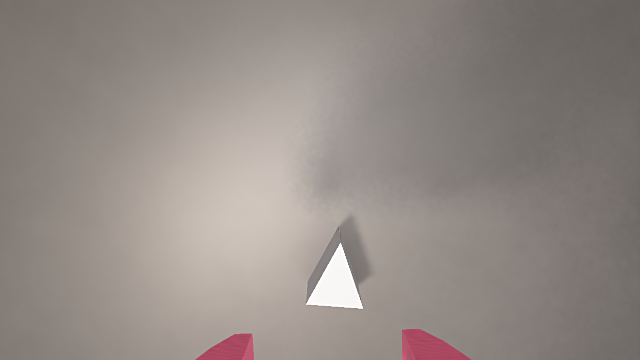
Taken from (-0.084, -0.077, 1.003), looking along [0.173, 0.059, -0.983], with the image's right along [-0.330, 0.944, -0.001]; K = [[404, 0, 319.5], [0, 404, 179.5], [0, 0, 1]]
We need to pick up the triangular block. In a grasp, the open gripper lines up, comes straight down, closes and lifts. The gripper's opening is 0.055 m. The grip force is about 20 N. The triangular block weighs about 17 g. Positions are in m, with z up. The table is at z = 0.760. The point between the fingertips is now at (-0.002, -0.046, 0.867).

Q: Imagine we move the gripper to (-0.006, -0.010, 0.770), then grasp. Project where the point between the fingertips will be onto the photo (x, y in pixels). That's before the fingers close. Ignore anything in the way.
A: (381, 264)

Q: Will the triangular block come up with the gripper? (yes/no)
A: no

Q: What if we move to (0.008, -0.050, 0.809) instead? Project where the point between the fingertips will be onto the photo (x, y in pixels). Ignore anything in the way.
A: (312, 293)

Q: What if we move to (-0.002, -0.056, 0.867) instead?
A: (302, 336)

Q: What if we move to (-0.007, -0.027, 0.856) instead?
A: (375, 333)

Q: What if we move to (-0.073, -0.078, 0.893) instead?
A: (304, 143)
